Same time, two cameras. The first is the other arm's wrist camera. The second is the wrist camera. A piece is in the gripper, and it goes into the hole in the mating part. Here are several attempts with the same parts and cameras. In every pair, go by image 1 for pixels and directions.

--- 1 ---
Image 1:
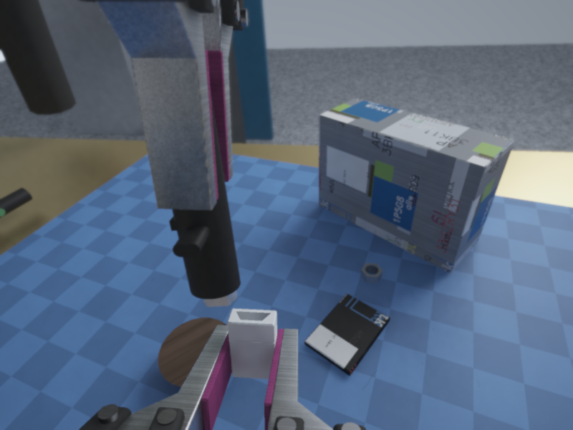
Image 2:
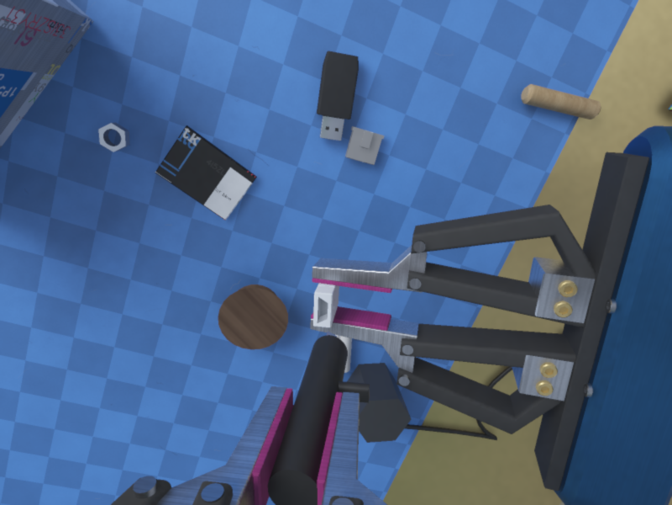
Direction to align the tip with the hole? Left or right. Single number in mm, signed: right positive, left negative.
10.0

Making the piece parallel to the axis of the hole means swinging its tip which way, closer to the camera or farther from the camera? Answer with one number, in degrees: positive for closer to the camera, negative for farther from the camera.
-1

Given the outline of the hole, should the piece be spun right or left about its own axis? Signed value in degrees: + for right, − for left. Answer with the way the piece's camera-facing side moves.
-3

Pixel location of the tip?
(218, 302)

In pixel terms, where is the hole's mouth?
(252, 316)

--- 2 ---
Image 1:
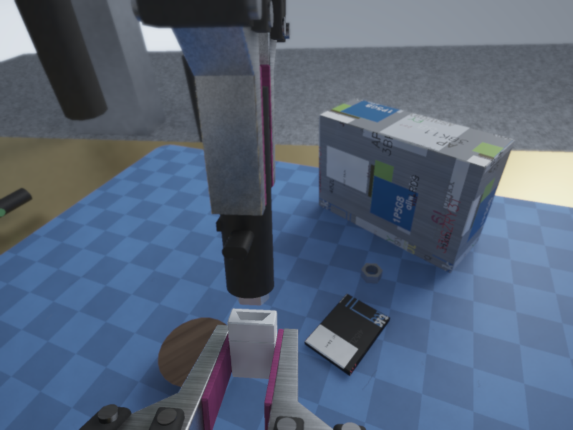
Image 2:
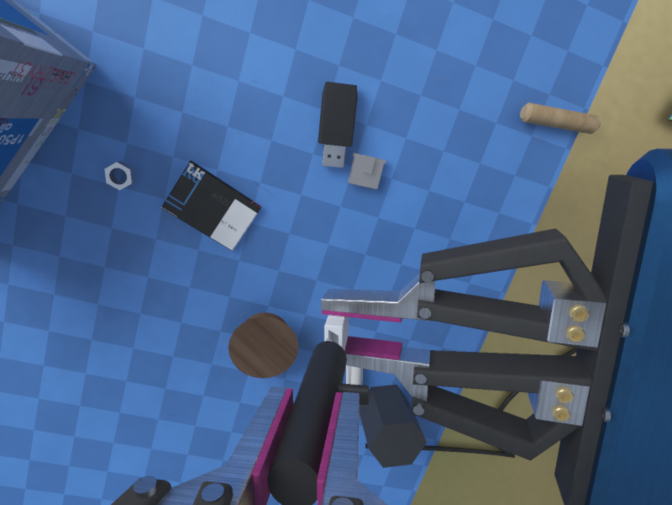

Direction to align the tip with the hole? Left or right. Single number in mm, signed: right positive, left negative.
0.0

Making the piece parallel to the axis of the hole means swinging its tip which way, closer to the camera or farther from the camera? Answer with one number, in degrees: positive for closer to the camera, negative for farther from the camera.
0

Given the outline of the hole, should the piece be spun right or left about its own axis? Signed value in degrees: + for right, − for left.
0

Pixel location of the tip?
(251, 301)

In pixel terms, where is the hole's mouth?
(252, 316)

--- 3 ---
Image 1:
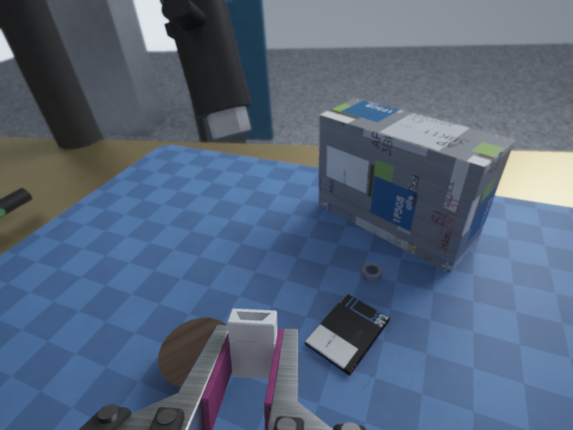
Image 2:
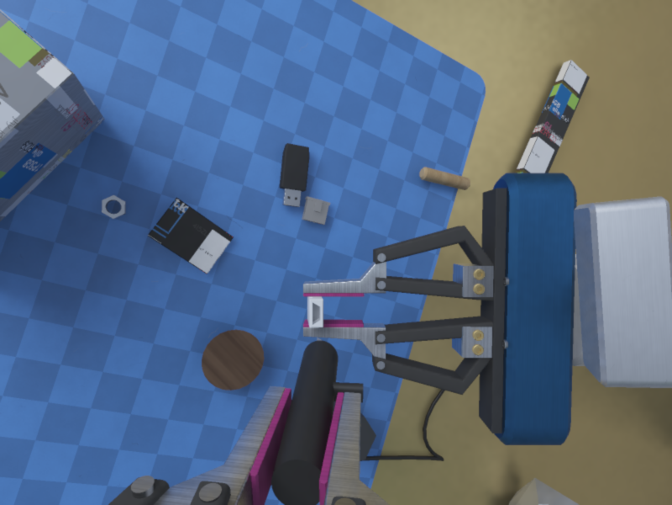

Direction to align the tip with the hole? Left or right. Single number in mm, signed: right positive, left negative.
2.8

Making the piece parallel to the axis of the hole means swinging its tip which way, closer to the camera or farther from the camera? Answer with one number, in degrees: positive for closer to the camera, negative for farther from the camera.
-13

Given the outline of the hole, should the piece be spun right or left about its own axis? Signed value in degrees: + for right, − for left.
0

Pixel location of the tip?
(230, 134)

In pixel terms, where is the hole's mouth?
(252, 316)

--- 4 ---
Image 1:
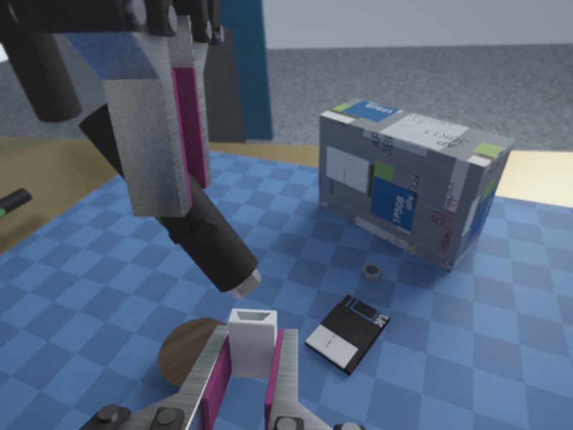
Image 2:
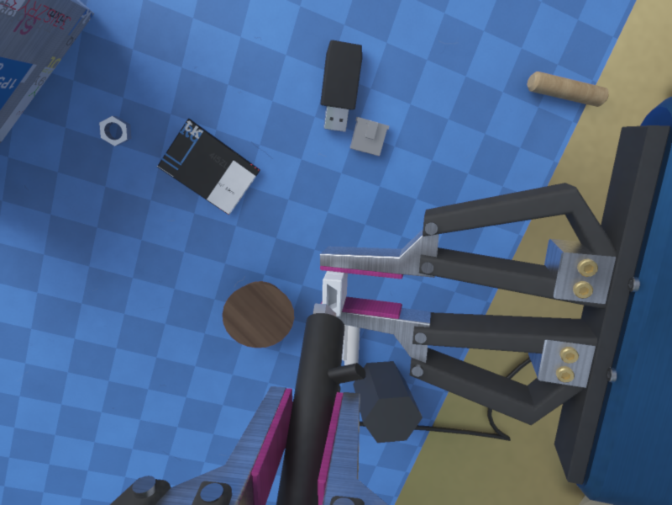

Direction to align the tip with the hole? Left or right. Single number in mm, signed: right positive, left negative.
0.2

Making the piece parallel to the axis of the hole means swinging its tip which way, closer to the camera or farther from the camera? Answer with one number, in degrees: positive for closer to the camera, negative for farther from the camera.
-6

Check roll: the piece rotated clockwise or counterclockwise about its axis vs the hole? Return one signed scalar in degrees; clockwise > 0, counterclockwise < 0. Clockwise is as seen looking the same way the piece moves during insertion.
-32

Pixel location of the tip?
(250, 289)

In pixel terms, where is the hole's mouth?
(252, 316)

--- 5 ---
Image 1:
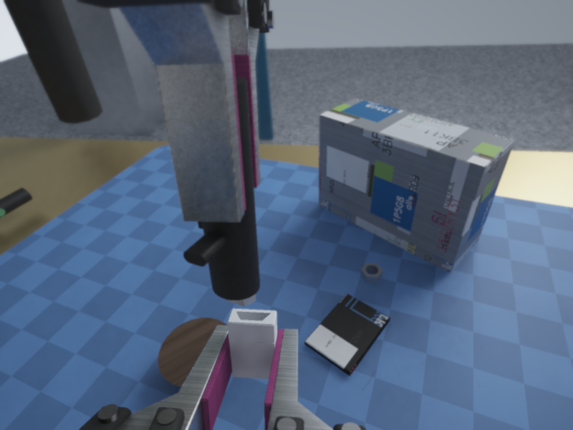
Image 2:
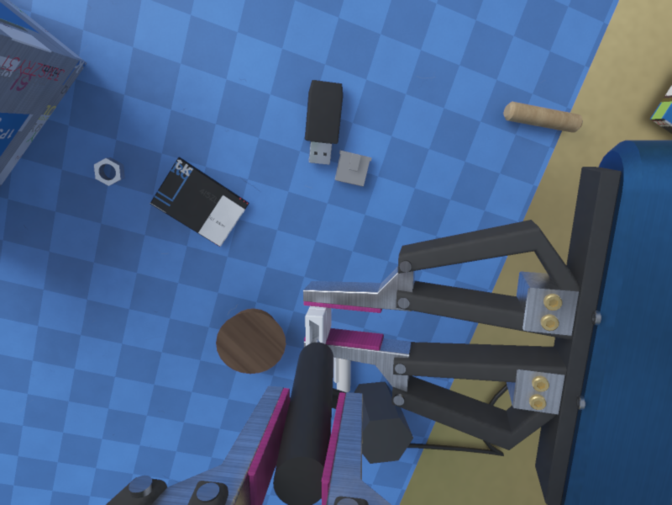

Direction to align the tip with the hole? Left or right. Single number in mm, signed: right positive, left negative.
4.3

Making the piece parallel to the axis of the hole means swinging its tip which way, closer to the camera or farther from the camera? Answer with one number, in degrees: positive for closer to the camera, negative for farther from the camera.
6

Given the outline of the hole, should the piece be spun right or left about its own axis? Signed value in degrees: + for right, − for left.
19

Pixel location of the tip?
(237, 299)

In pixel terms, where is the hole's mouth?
(252, 316)

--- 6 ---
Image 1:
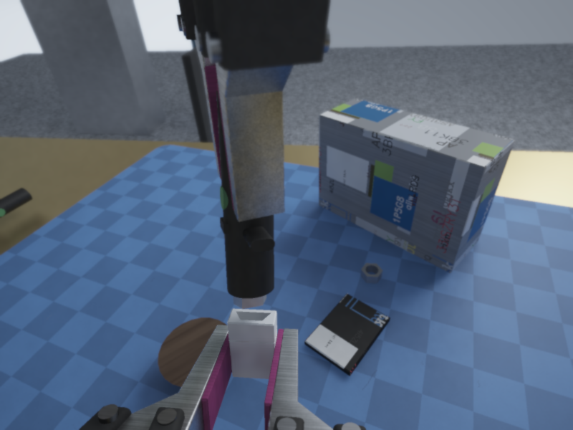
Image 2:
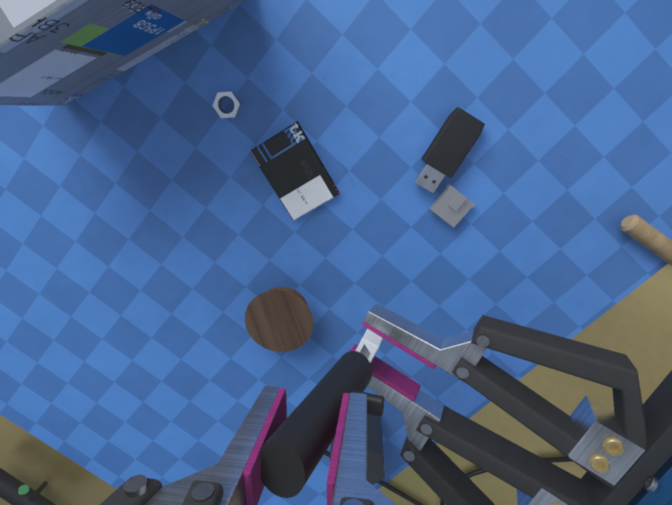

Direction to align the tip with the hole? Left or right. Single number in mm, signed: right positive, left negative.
0.0

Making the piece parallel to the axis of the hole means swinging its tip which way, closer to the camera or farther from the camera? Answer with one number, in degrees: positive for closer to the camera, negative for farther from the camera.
-5

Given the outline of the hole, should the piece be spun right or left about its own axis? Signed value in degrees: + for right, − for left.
-24

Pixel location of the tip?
(251, 304)

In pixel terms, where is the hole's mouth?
(252, 316)
